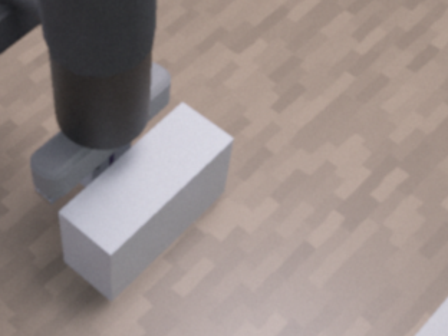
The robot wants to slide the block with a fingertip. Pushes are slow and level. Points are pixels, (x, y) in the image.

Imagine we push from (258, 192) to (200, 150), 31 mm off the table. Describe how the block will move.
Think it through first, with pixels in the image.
In the image, it goes mostly left.
The center of mass is at (147, 201).
The push's line passes above the center of mass.
Pushing left, above the center of mass, turns it counterclockwise.
Answer: It slides, and turns counterclockwise by about 25° (seen from above).
